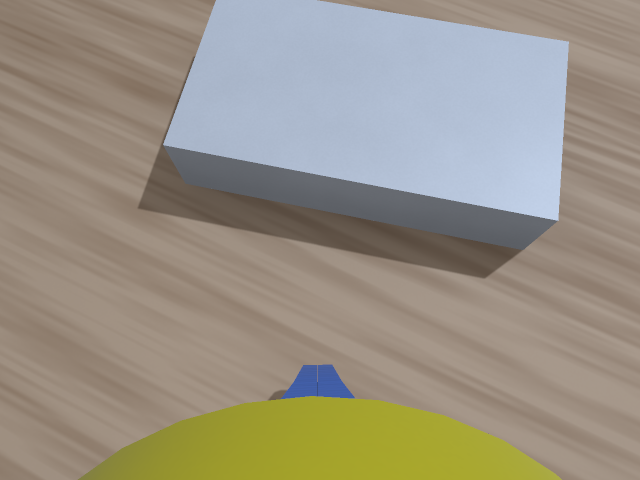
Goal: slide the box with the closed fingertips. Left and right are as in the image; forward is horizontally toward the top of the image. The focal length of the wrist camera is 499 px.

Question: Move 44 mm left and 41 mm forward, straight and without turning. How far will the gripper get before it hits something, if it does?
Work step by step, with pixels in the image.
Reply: Path of the gripper's tip: (317, 373) to (186, 246)
Height above the table: 15 mm to 15 mm
Nothing is in the way.
Answer: All the way

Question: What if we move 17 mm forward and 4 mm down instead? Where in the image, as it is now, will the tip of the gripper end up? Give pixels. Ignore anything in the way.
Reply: (318, 321)
